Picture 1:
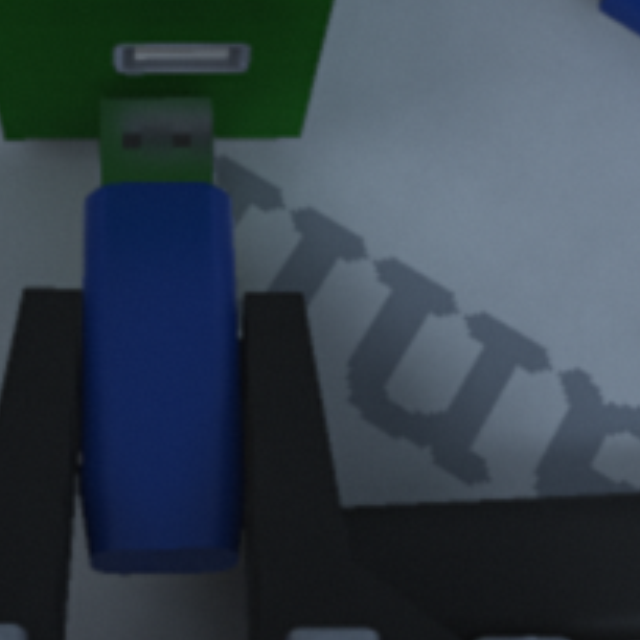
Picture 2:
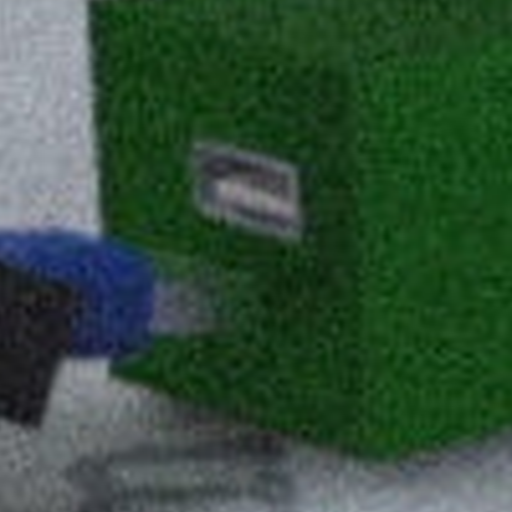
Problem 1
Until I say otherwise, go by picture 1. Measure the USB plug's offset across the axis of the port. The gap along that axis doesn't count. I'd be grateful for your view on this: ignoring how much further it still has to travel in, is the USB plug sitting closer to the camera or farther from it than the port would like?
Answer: farther
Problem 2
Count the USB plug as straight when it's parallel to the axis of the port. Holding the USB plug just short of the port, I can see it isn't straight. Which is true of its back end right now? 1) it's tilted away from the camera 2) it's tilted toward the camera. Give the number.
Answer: 2
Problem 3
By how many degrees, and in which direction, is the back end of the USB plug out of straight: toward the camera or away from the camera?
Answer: 10°, toward the camera
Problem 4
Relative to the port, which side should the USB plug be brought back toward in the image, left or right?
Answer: Right
